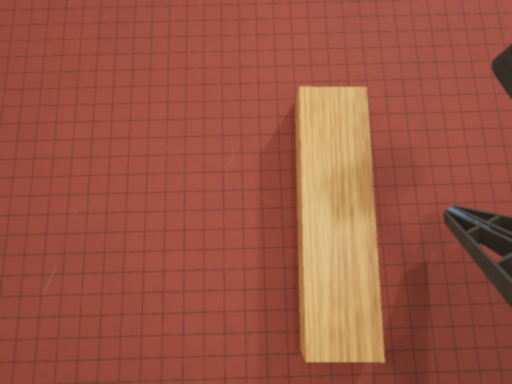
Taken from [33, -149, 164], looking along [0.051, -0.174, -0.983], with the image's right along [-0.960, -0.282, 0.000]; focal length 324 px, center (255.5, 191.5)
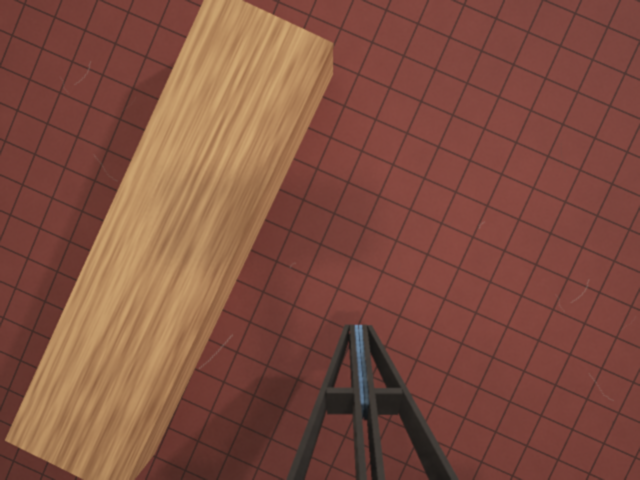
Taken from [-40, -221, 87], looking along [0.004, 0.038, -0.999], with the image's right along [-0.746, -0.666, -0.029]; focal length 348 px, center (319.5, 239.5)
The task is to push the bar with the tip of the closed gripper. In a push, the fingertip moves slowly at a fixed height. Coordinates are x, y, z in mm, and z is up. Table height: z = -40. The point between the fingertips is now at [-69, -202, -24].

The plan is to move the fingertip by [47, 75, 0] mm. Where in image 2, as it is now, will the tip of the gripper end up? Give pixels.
[97, 405]

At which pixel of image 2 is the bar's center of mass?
[179, 245]

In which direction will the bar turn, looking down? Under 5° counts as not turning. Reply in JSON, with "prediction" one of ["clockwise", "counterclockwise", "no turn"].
{"prediction": "clockwise"}
